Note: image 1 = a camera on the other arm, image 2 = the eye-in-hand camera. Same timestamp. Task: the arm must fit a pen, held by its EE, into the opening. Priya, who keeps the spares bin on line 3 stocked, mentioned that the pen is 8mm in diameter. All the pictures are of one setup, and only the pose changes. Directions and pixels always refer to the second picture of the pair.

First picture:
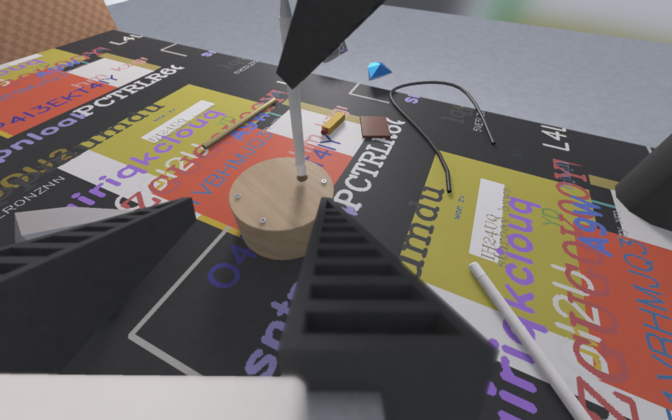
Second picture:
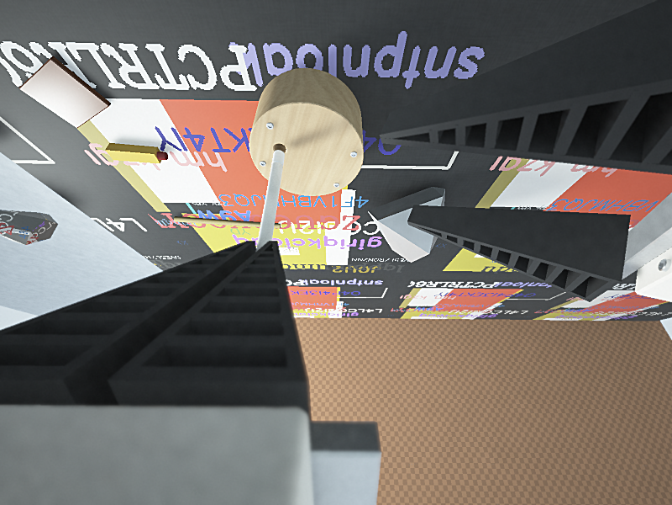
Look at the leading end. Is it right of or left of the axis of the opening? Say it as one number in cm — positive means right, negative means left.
0.00

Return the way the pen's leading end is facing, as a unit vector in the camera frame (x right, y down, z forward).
[0.01, -0.87, 0.48]

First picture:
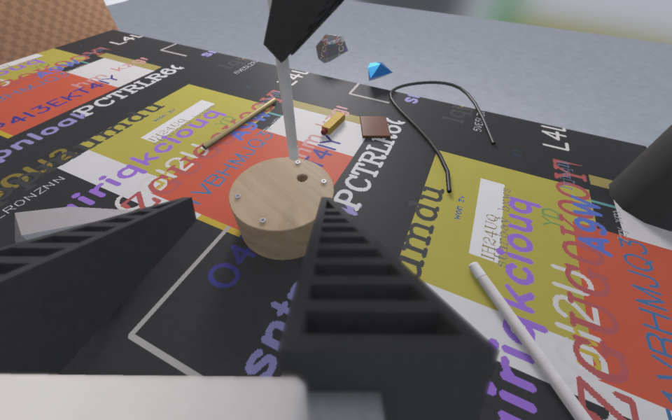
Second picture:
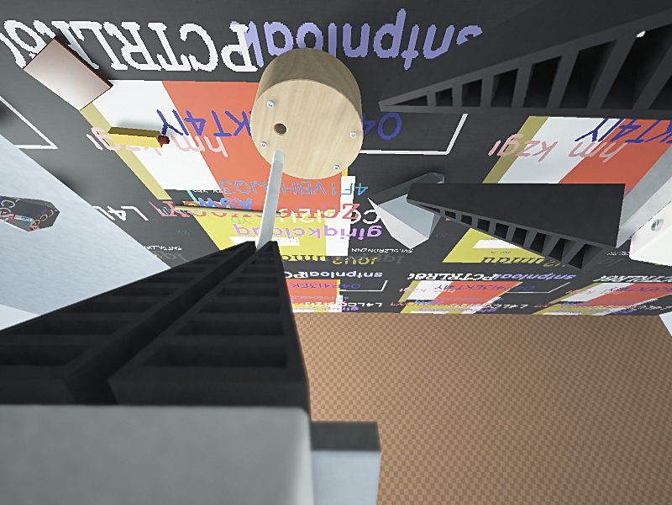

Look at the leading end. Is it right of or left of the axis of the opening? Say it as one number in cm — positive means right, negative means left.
+0.21

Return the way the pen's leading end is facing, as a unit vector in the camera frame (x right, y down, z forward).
[0.01, -0.87, 0.48]

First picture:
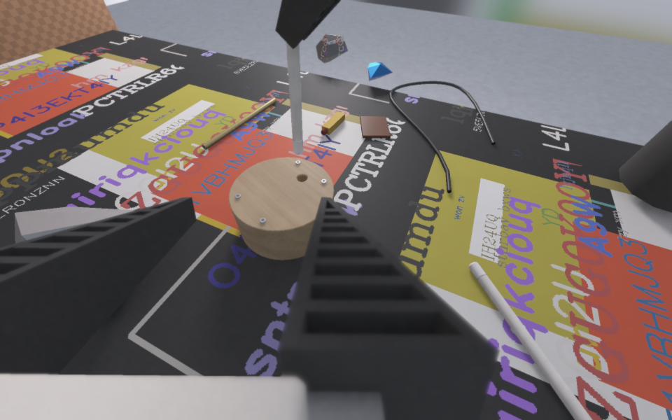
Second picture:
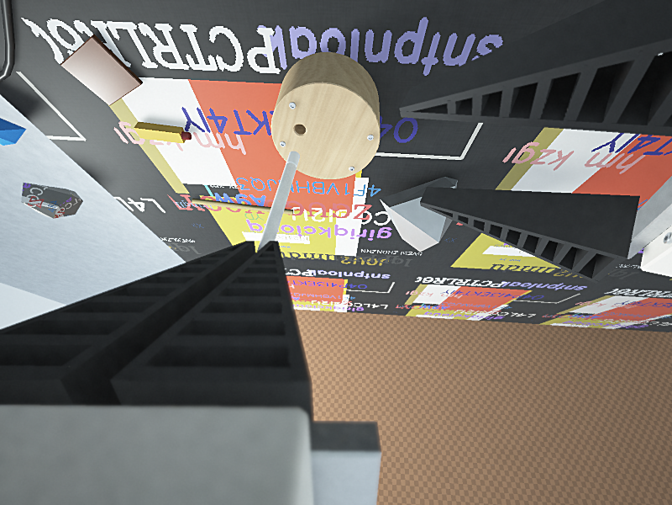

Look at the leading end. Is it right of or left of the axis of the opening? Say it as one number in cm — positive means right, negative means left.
-0.03

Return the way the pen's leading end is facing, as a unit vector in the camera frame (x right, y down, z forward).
[0.14, -0.87, 0.48]

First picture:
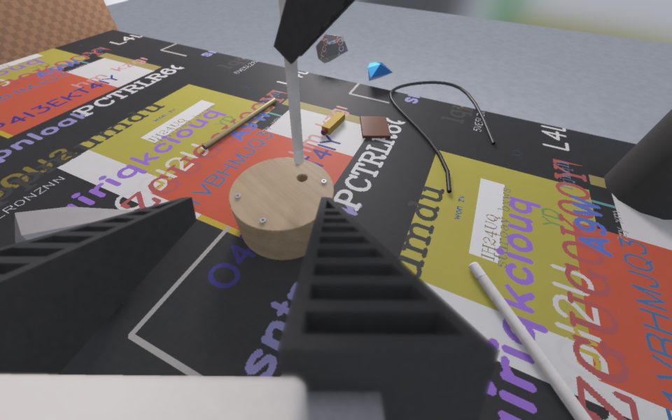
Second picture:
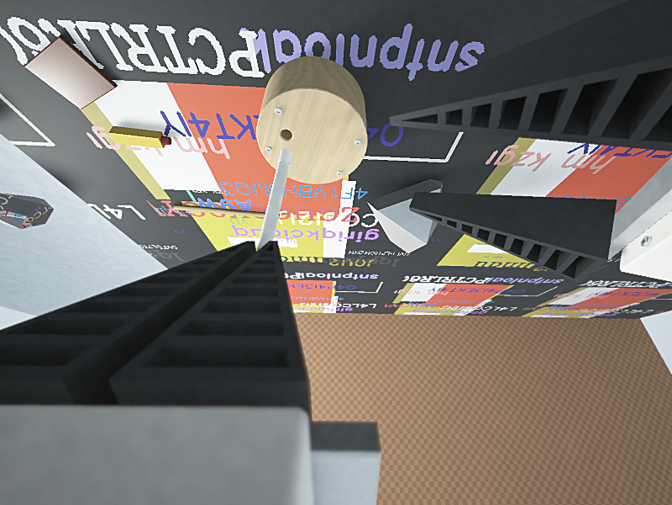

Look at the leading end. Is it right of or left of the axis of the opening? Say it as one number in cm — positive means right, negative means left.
+0.18

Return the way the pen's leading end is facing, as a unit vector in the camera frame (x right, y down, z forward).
[0.07, -0.88, 0.47]
